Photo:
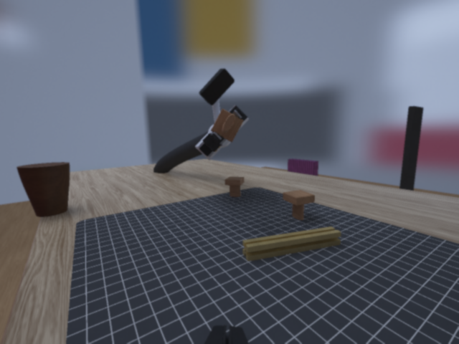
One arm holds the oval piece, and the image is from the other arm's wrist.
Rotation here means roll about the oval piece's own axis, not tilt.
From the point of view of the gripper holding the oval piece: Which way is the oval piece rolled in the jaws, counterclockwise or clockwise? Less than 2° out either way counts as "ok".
clockwise
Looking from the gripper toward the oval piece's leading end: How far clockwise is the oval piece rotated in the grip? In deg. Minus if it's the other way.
16
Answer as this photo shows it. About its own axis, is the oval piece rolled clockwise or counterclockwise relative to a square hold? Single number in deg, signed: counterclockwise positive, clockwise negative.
16
